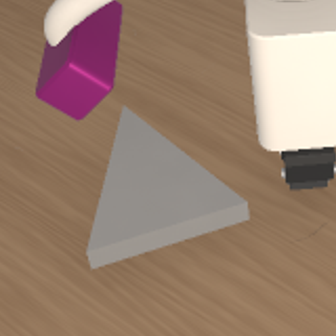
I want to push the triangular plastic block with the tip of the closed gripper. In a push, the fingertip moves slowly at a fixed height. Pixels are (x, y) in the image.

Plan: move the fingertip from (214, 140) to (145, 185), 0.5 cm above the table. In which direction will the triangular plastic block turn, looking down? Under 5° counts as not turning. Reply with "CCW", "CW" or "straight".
CCW
